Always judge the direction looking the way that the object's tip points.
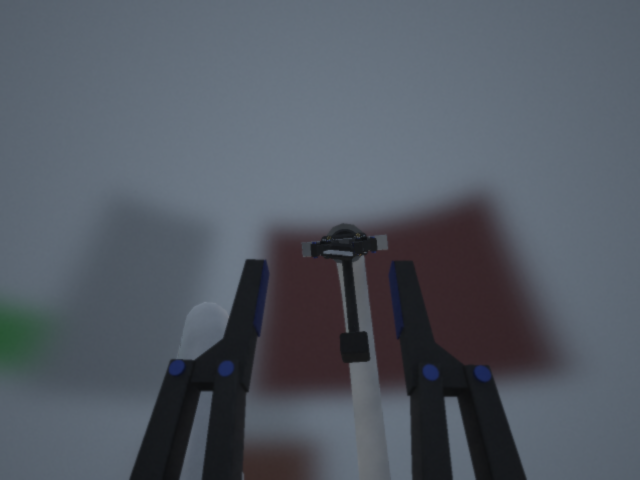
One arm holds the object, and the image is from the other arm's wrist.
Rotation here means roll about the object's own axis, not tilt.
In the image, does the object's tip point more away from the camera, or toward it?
toward
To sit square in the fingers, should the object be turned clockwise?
yes
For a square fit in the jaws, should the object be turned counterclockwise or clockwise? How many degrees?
10° clockwise
